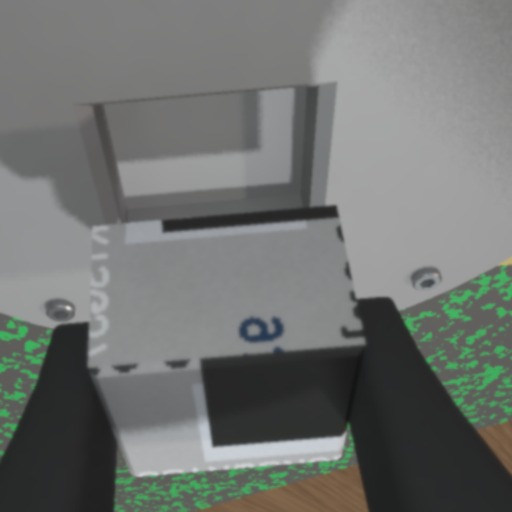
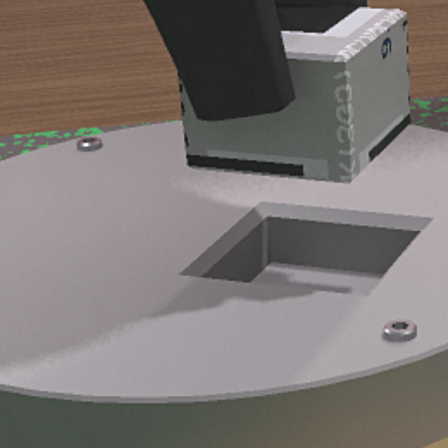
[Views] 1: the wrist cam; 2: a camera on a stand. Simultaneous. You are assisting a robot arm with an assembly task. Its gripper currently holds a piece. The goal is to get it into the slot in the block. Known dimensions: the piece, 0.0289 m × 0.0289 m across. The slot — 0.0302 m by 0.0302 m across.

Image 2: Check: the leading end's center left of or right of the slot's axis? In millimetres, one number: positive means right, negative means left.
0
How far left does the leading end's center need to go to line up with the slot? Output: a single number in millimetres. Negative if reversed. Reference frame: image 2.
0
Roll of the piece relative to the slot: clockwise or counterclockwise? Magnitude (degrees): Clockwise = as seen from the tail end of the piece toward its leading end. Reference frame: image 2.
0 deg
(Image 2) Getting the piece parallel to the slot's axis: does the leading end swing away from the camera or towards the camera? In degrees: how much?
0 deg
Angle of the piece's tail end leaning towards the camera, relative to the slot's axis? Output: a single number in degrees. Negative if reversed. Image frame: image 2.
0
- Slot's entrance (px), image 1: (212, 187)
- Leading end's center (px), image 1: (220, 283)
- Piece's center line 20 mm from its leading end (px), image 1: (231, 416)
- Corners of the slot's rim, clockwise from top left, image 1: (91, 115), (320, 95), (309, 244), (127, 260)
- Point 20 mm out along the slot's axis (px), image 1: (222, 296)
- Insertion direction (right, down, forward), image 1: [-0.07, -0.84, 0.54]
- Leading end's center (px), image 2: (302, 148)
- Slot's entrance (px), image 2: (310, 245)
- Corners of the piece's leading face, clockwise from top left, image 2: (194, 169), (261, 116), (405, 128), (348, 183)
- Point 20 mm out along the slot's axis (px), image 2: (302, 136)
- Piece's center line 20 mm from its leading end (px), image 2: (294, 32)
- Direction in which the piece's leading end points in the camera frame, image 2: [0.03, 0.90, 0.44]
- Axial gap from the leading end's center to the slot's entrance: 18 mm
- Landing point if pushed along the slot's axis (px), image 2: (309, 245)
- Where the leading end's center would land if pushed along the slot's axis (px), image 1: (212, 186)
